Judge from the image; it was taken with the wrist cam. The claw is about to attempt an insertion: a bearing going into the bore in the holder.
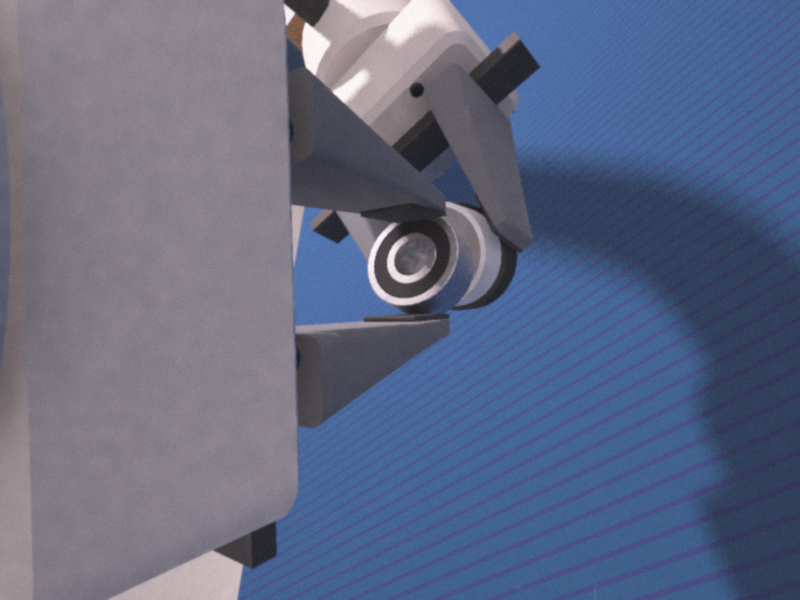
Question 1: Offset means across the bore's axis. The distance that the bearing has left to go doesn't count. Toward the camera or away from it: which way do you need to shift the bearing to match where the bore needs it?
Away
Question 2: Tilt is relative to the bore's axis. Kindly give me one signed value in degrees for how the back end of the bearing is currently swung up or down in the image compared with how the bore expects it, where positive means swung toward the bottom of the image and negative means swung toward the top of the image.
-19°
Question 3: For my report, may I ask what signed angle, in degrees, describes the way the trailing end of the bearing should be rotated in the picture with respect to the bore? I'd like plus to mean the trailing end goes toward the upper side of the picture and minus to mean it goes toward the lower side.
-19°
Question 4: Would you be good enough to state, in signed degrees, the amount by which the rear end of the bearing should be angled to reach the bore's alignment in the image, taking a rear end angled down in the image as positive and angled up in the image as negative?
+19°
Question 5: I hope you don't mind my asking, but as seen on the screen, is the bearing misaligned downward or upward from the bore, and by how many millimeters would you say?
Downward, 6 mm
